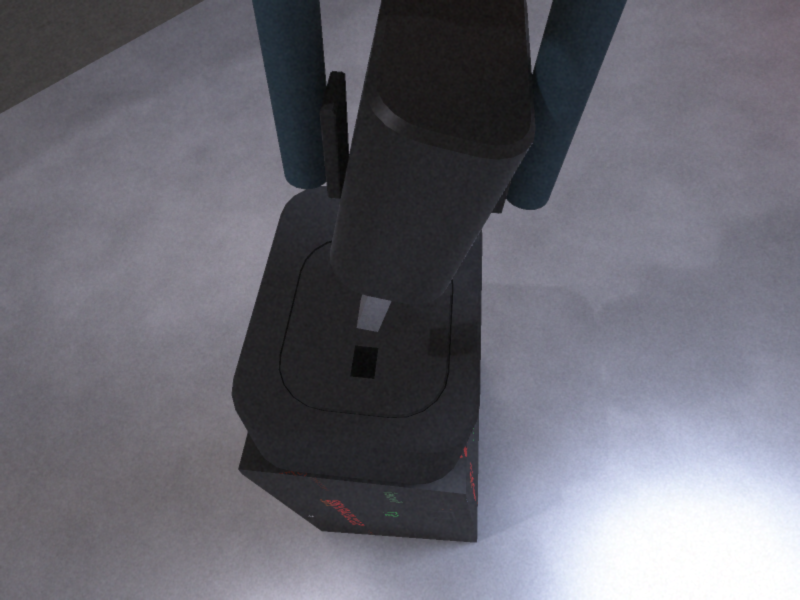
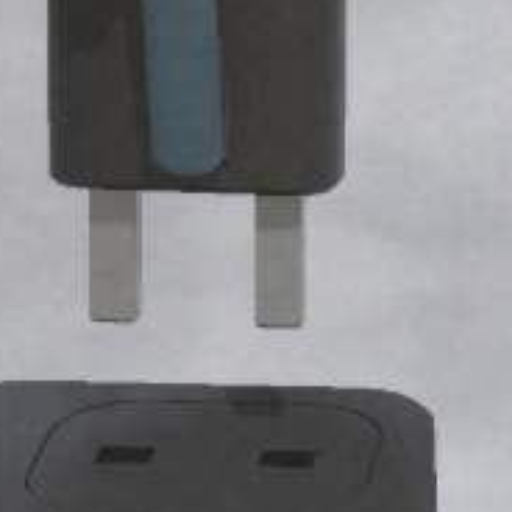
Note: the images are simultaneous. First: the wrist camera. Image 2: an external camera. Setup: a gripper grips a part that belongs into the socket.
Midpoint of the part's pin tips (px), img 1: (375, 268)
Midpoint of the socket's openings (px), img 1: (370, 318)
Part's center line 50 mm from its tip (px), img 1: (455, 41)
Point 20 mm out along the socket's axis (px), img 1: (370, 266)
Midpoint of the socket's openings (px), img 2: (206, 456)
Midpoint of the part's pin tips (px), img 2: (197, 323)
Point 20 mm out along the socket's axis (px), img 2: (198, 318)
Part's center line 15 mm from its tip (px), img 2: (197, 211)
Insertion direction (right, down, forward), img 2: [0.00, 0.92, 0.40]
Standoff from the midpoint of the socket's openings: 19 mm
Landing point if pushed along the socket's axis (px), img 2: (205, 453)
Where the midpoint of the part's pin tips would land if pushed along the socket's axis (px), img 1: (375, 317)

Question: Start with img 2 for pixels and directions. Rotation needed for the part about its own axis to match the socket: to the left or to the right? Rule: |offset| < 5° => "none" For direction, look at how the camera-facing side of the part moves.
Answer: none

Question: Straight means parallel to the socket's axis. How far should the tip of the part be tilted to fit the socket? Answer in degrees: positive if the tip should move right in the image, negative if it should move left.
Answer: +3°

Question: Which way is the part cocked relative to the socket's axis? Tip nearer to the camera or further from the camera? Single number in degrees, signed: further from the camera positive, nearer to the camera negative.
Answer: -11

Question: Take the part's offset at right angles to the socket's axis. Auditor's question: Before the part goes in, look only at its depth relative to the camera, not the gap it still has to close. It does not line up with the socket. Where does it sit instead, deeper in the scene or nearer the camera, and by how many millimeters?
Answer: Deeper in the scene, 1 mm
